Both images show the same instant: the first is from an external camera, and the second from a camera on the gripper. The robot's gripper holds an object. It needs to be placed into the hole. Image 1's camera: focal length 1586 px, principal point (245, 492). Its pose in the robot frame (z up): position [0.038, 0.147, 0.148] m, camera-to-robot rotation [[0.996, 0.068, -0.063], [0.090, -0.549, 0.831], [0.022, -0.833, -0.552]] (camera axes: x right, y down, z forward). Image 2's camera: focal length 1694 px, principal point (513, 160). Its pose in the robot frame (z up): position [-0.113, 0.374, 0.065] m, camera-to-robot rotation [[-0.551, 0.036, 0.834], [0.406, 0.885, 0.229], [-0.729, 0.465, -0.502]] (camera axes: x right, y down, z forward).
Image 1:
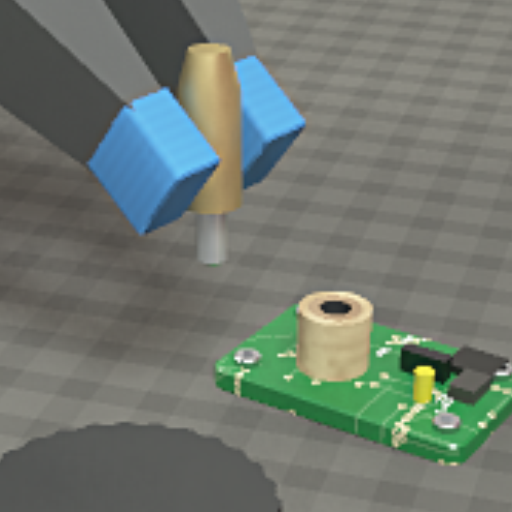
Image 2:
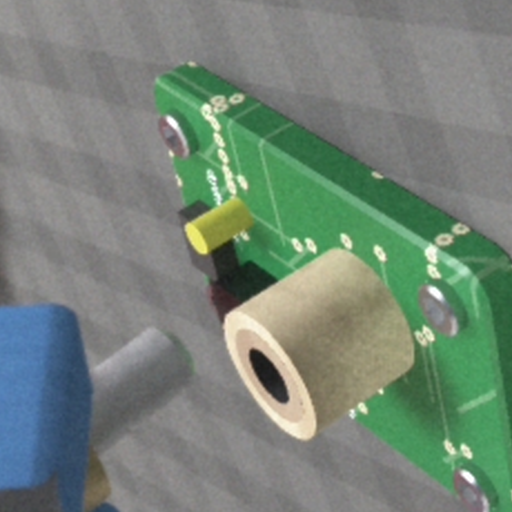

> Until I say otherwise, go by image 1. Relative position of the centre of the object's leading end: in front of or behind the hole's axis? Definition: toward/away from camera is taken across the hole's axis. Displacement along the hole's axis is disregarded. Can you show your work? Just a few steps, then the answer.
Image 1: tip at (211, 262), hole at (335, 307)
Image 2: tip at (178, 350), hole at (269, 375)
Let g be the gap along the axis, d the offset away from image 1's camera, and s the offset to the right in image 1
s ≈ -23.2 mm
In image 1 it looks 6.8 mm out along the axis: 0.89 g + 0.45 d + 0.02 s = 6.8
In image 2 it looks -5.5 mm across the axis (down is positive): 0.97 d - 0.24 s = -5.5
Solving: g = 13.9 mm, d = -11.4 mm
Final answer: in front
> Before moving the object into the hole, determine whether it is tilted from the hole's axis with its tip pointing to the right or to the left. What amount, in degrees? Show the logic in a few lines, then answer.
Tip at (211, 262)
30 mm back along its center line: (209, 95)
If it were straight, that would be at (213, 100)
The difference has a component of 4.8 px to the left
At about 5.88 px/mm, that's 4.8 / 5.88 = 0.8 mm
Its back end leans asin(0.8 / 30) = 2° that way, so its tip points to the right
Final answer: right, 2 deg
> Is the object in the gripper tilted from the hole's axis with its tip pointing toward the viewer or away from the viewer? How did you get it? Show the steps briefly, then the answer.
Tip at (211, 262)
30 mm back along its center line: (209, 95)
If it were straight, that would be at (213, 100)
The difference has a component of 4.7 px away from the viewer
At about 2.07 px/mm, that's 4.7 / 2.07 = 2.3 mm
Its back end leans asin(2.3 / 30) = 4° that way, so its tip points toward the viewer
Final answer: toward
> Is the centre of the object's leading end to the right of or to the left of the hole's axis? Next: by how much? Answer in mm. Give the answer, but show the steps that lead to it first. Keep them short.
Tip at (211, 262), hole at (335, 307)
Gap along the axis ≈ 13.9 mm
Pushed straight in, it lands at (211, 331)
Its miss has a component of 123.6 px to the left
Scale that way ≈ 5.33 px/mm
Offset = 123.6 / 5.33 = 23.2 mm
Final answer: left, 23.2 mm
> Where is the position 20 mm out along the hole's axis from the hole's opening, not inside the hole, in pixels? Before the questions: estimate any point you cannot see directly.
(341, 209)
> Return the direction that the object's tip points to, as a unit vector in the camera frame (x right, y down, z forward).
[0.00, 0.87, 0.49]
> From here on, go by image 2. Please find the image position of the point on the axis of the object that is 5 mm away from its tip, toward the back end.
(127, 389)
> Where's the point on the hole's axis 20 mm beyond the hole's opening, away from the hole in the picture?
(87, 495)
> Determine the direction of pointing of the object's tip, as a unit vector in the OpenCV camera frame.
[0.68, -0.53, 0.51]
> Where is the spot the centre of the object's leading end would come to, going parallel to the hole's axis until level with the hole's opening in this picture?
(319, 262)
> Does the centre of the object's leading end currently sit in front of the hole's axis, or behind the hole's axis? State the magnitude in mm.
in front, 25.1 mm
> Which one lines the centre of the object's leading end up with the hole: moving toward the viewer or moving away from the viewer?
away
